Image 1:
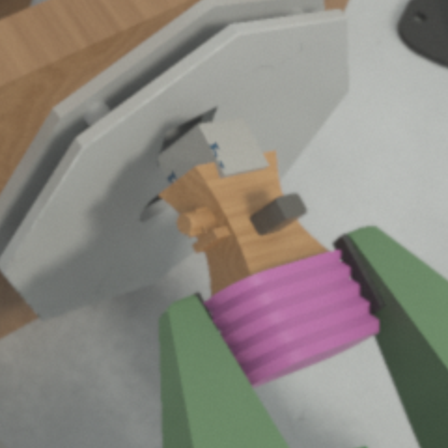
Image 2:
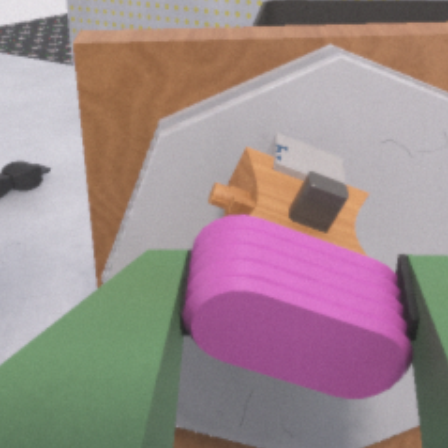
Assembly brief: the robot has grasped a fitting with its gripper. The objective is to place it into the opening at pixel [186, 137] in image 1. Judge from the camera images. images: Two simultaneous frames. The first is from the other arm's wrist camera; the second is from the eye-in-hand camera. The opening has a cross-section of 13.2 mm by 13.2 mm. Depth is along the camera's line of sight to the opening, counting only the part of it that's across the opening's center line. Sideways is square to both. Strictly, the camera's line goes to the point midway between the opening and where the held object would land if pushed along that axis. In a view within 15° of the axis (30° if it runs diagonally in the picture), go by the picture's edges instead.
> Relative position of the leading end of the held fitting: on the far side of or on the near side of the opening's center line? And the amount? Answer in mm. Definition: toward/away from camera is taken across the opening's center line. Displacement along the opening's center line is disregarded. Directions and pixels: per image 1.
11 mm to the near side
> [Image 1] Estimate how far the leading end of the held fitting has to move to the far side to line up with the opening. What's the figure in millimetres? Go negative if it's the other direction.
11
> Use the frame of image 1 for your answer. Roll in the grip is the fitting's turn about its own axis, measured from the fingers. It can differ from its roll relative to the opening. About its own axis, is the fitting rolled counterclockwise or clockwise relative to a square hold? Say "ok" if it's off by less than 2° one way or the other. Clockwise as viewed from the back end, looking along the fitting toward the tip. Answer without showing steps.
clockwise
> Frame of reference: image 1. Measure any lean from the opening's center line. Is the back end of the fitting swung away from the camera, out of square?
Yes
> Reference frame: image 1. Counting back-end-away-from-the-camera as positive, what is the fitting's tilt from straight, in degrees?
6.6 degrees
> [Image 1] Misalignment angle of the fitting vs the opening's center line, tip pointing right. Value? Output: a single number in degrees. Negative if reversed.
12.8
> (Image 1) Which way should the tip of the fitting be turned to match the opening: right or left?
Left
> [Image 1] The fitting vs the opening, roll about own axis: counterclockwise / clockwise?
clockwise
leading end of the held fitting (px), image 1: (199, 136)
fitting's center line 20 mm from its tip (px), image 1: (249, 232)
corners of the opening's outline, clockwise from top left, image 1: (166, 131), (218, 105), (204, 143), (154, 169)
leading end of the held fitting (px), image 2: (294, 171)
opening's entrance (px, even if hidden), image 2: (306, 209)
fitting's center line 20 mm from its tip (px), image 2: (296, 238)
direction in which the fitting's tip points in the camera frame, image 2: [0.03, -0.60, 0.80]
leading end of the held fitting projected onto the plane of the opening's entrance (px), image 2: (289, 161)
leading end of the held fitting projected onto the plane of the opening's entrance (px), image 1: (181, 115)
